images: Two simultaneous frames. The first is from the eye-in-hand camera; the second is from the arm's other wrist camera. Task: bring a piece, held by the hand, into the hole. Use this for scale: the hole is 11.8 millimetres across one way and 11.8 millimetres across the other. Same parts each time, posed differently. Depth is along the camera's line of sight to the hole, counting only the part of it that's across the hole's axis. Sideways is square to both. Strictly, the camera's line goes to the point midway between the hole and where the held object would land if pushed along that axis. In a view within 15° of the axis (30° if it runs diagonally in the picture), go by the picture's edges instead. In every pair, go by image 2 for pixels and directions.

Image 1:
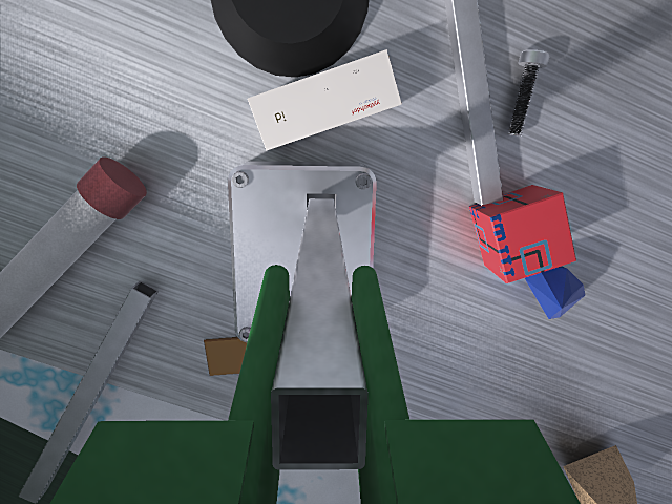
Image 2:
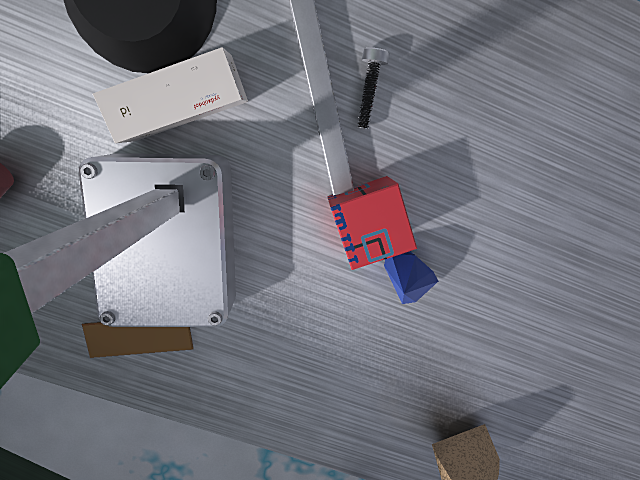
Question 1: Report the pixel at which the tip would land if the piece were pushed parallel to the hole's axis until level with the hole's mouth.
(169, 199)
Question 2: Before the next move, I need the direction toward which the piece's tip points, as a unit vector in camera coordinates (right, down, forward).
[-0.03, -0.26, 0.96]

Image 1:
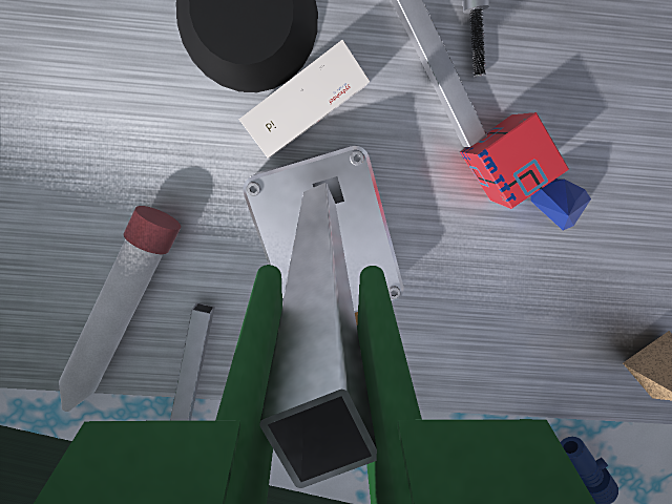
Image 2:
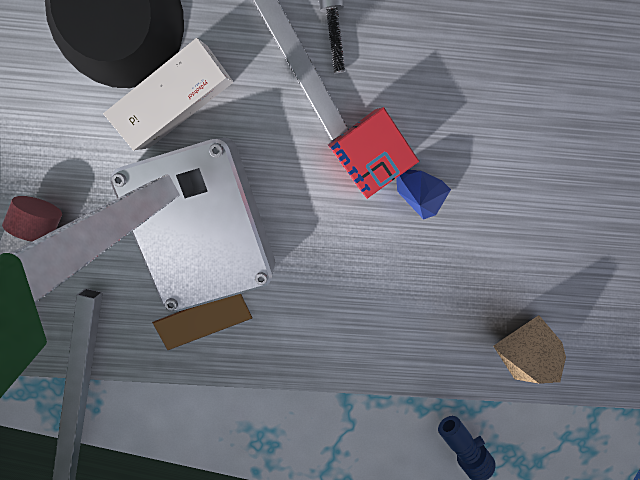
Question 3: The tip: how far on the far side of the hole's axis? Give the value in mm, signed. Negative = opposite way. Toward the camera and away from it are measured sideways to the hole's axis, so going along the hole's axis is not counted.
+3.0
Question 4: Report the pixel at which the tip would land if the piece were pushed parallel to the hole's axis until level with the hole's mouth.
(183, 180)
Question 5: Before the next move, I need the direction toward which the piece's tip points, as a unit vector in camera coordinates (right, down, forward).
[-0.04, -0.31, 0.95]
